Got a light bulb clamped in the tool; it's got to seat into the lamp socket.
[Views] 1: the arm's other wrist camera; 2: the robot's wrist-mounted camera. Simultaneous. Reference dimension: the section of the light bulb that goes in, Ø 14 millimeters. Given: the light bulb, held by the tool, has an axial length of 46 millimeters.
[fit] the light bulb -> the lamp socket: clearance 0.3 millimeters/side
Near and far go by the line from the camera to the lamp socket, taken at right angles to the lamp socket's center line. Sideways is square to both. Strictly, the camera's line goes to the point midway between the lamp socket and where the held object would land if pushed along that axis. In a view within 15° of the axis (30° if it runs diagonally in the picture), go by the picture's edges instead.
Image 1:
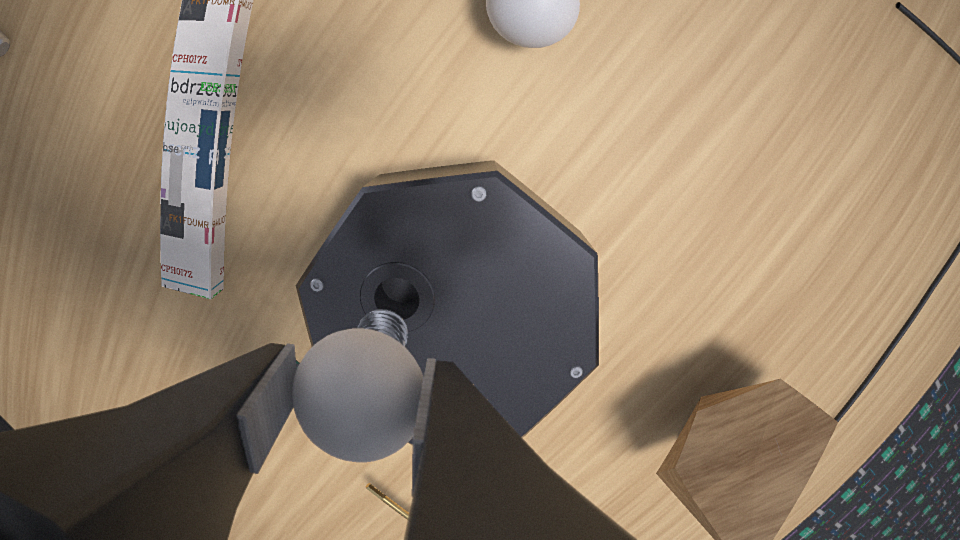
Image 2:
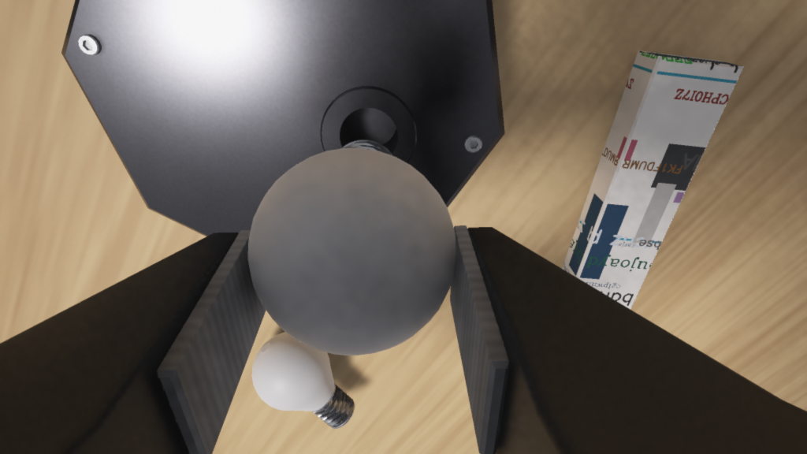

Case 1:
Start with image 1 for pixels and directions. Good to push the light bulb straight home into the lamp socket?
Yes. It's lined up and straight, so slide it straight in.
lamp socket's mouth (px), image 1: (396, 299)
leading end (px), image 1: (383, 331)
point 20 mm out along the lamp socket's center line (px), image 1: (385, 327)
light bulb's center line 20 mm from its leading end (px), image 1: (369, 368)
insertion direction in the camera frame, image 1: [0.01, -0.34, 0.94]
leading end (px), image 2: (365, 170)
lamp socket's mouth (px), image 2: (368, 137)
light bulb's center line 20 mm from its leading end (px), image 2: (359, 215)
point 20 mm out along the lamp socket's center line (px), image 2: (364, 166)
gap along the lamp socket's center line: 22 mm
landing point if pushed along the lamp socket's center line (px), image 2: (369, 137)
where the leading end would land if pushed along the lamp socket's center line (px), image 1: (396, 299)
